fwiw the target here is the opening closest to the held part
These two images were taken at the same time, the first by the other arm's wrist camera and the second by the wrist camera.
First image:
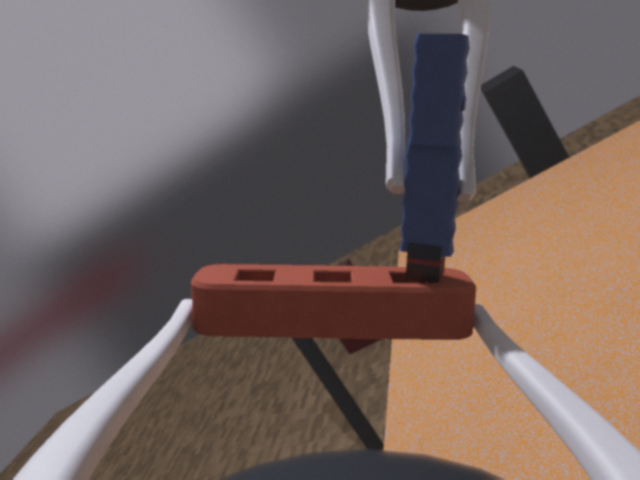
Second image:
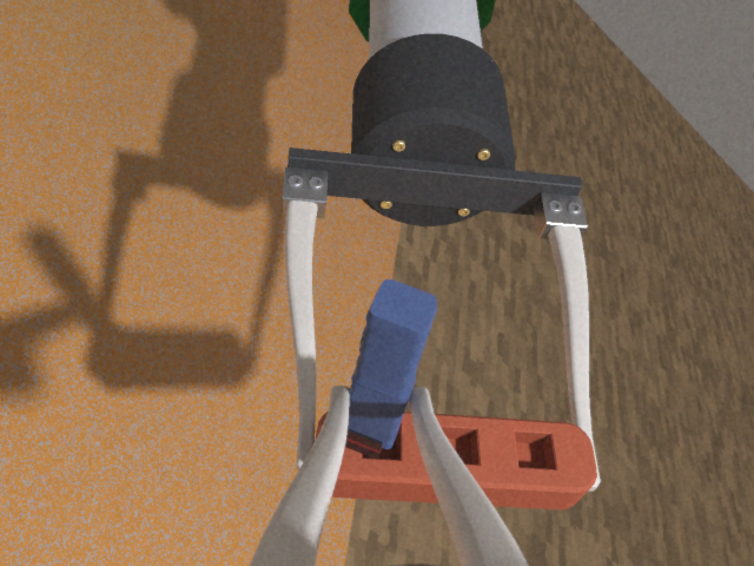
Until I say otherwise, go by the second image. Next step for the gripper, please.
Twist the held part 20.1 deg counterclockwise, as seen from its rear end. Move the held part 0.004 m right and 0.001 m away from the camera. Then slide it straight in.

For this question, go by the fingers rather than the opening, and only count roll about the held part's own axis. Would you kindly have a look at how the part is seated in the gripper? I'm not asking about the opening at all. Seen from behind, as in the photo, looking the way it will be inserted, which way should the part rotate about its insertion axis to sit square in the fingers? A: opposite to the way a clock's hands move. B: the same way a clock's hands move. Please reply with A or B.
A

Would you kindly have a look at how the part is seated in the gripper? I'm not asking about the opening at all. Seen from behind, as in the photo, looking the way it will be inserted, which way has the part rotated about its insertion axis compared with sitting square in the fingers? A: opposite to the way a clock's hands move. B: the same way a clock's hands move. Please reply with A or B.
B
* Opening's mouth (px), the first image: (410, 277)
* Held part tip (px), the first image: (424, 276)
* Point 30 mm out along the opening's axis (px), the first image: (415, 180)
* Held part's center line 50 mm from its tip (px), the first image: (437, 110)
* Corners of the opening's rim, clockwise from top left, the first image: (389, 271), (426, 272), (432, 283), (393, 282)
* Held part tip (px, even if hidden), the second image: (367, 439)
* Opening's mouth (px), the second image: (381, 440)
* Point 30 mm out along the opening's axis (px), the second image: (397, 393)
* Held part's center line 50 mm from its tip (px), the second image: (390, 353)
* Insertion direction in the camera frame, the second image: [-0.13, 0.58, 0.80]
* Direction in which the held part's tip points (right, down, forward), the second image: [-0.12, 0.59, 0.80]
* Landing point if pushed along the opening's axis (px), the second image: (366, 439)
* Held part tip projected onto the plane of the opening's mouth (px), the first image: (424, 277)
